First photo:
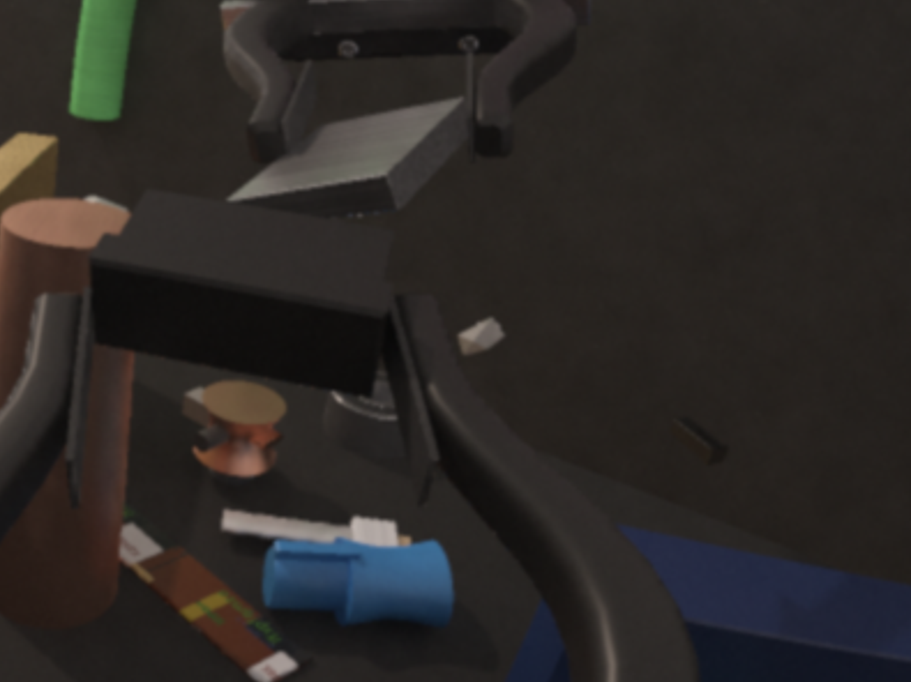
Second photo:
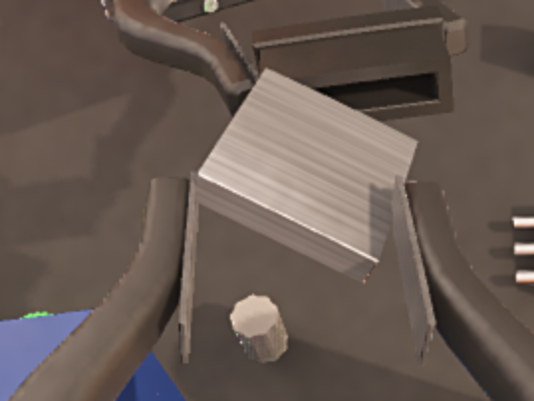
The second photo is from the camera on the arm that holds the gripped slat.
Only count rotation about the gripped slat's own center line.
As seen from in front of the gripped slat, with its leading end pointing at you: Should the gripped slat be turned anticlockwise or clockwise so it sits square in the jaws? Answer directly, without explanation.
Clockwise
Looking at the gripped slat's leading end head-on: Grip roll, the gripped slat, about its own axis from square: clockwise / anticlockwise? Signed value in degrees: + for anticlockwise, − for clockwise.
16
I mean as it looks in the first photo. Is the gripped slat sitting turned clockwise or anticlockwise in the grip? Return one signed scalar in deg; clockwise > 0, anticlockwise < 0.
-16
